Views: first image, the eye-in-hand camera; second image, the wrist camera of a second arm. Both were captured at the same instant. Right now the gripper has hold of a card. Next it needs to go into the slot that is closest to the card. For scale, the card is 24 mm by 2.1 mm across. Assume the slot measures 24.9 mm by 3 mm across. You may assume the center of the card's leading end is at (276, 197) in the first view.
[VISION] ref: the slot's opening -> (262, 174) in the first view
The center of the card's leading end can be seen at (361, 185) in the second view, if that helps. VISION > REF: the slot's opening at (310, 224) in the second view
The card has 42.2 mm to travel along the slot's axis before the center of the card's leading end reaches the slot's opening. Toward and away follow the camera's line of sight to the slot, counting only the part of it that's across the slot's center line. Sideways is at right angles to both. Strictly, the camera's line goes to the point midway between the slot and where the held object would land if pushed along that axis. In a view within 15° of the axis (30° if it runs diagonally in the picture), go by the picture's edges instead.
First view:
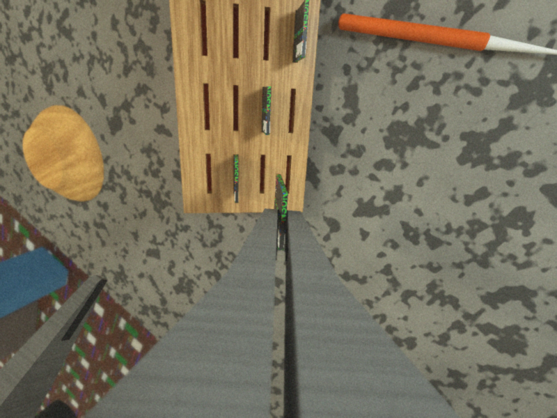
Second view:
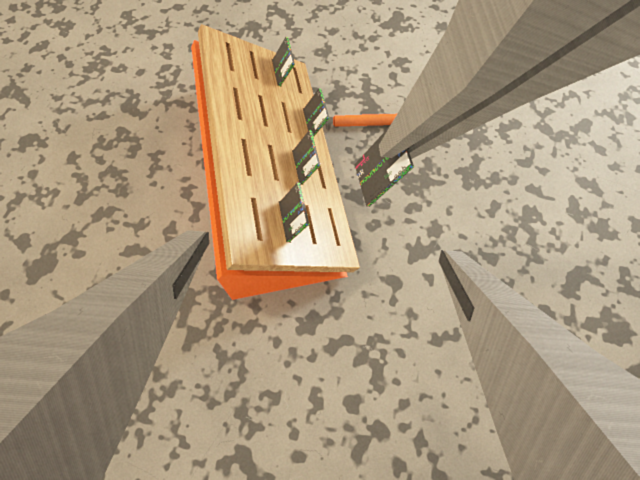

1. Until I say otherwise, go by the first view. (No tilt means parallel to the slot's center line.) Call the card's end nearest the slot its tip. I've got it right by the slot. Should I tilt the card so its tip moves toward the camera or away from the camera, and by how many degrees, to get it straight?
Tip toward the camera, 2.1°
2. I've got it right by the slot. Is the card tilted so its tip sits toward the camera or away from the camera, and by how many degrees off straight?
Tip away from the camera, 2.1°
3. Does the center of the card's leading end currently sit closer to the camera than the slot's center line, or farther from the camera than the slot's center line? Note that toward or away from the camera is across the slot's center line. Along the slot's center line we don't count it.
Farther
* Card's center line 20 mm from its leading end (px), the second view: (387, 160)
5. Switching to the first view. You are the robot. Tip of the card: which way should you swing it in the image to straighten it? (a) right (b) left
b
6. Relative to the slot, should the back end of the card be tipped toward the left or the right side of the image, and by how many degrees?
Toward the right side, 3.5 degrees
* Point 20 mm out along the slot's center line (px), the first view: (266, 183)
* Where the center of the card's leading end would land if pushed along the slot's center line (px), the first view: (266, 176)
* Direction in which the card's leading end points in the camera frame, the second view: [-0.48, 0.45, 0.76]
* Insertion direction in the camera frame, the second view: [-0.54, 0.44, 0.72]
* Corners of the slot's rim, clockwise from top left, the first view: (260, 154), (265, 154), (264, 193), (259, 193)
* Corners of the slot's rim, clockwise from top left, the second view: (303, 204), (308, 205), (317, 244), (312, 244)
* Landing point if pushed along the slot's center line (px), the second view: (315, 226)
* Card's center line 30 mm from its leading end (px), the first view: (282, 221)
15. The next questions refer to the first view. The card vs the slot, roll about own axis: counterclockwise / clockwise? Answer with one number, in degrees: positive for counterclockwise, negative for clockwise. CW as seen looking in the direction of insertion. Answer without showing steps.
-1.1
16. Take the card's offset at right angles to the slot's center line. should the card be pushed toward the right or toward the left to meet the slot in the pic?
toward the left
